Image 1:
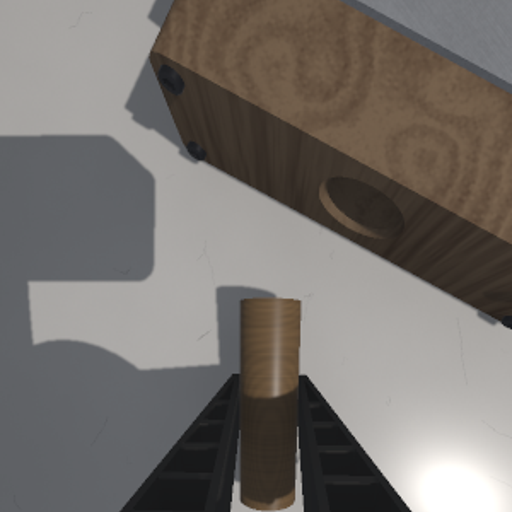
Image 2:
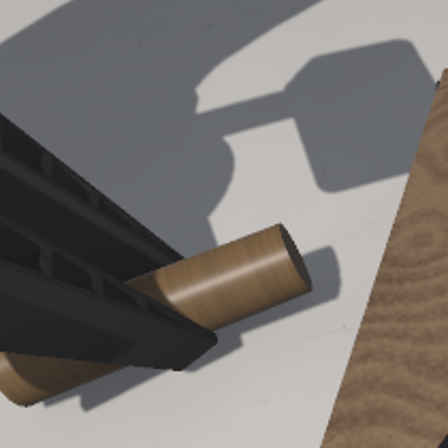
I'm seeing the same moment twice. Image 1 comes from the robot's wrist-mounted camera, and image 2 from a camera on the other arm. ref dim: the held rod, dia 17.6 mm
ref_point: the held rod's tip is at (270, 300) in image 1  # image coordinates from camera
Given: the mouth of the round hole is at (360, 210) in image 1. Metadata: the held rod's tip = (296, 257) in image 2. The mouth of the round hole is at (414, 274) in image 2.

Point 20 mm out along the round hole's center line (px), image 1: (323, 279)
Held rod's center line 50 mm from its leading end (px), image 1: (267, 466)
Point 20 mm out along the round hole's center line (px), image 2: (323, 274)
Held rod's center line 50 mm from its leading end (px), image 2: (66, 347)
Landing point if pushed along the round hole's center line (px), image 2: (427, 258)
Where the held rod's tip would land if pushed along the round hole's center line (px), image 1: (322, 201)
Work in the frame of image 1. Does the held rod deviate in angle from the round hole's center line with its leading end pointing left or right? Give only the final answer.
Left
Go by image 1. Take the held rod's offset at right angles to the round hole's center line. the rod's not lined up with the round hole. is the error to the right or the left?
to the left
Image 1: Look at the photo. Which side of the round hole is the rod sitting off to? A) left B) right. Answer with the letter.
A
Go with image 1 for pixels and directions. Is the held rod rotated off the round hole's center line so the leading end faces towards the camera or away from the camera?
Towards
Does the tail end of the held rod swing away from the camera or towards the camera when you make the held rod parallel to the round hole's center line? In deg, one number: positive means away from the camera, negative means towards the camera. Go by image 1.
-5
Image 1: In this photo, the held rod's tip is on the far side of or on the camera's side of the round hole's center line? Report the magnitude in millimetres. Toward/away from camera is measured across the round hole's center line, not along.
Far side, 6.2 mm
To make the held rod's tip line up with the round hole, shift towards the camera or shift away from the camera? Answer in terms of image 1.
Towards
